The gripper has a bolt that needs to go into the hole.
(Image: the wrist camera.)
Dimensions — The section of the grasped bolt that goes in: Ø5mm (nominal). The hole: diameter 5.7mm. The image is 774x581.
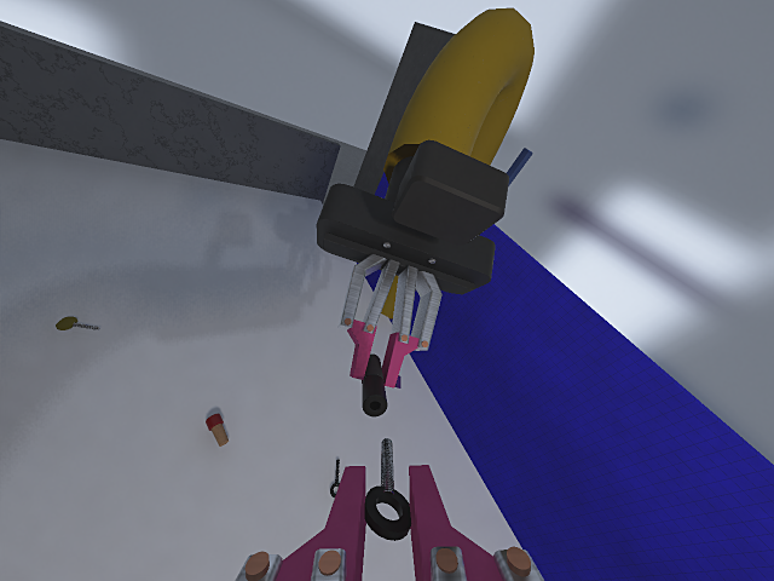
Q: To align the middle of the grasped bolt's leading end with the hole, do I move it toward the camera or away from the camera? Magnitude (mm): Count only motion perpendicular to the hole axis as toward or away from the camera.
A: away, 3 mm
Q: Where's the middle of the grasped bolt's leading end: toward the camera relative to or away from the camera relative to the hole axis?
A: toward
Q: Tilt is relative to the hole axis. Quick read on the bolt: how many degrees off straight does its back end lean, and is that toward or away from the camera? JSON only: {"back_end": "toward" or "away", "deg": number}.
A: {"back_end": "toward", "deg": 11}
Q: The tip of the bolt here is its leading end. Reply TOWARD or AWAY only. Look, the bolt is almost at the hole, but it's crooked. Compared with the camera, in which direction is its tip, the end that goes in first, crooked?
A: AWAY
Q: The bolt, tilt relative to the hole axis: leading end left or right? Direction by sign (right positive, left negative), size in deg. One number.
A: +4
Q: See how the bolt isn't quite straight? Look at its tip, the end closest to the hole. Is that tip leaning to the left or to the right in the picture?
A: Right
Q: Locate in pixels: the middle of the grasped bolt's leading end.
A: (386, 443)
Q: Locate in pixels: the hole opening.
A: (375, 406)
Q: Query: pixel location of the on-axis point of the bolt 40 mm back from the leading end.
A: (387, 527)
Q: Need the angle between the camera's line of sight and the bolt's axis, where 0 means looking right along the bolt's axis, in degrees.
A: 33°
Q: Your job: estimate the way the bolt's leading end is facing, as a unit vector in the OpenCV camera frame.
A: [-0.01, -0.05, 1.00]
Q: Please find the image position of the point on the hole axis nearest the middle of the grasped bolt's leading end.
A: (378, 449)
